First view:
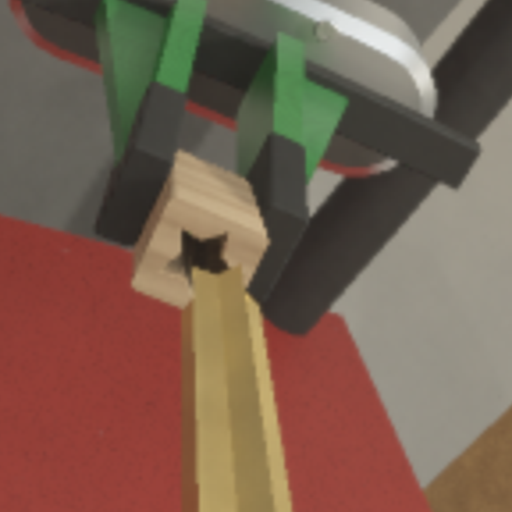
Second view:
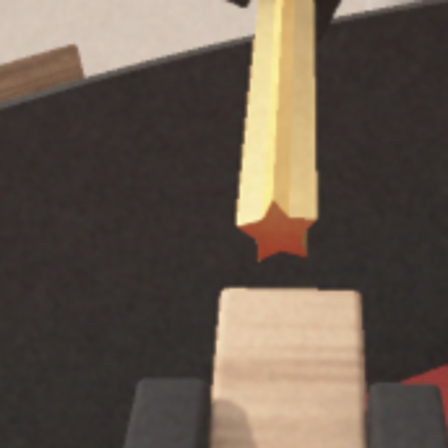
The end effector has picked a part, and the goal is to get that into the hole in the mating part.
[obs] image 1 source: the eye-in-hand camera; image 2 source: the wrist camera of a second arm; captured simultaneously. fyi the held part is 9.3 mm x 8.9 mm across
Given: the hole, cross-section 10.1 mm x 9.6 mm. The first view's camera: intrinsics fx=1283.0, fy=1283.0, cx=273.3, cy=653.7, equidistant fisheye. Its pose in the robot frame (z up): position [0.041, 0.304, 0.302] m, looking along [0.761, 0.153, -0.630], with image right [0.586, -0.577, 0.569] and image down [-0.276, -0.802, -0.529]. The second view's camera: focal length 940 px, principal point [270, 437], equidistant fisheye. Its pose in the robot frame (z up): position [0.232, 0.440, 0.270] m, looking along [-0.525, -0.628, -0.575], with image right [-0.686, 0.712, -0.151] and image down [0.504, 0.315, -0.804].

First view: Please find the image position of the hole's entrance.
[199, 262]
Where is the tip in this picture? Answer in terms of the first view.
[219, 296]
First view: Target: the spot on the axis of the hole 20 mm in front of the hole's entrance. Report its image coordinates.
[205, 306]
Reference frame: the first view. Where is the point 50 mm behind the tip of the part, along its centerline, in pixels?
[234, 487]
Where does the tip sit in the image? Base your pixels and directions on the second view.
[277, 232]
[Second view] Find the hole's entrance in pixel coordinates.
[290, 336]
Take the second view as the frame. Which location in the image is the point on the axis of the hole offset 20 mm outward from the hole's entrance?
[292, 215]
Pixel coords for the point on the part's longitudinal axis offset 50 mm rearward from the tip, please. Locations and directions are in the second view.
[285, 41]
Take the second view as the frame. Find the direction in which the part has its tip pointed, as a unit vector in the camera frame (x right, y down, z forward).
[-0.03, 0.77, -0.64]
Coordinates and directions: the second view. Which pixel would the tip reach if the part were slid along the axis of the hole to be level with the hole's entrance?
[274, 331]
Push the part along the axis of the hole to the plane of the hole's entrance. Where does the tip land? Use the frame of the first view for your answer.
[213, 262]
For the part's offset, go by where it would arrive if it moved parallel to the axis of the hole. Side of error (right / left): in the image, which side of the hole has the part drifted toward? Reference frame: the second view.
Left
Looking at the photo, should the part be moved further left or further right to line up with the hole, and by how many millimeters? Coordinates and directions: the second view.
Further right, 1.7 mm
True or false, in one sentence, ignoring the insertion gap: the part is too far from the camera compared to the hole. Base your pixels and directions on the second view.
False, it is not too far from the camera.
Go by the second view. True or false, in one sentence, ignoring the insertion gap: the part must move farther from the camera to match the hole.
True, it must move farther from the camera.
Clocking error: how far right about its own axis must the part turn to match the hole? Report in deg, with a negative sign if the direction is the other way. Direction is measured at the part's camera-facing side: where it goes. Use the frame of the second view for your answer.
-11
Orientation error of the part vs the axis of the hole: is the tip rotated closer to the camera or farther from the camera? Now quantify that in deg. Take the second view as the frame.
Closer, 2°
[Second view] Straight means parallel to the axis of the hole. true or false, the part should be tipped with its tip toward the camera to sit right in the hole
false
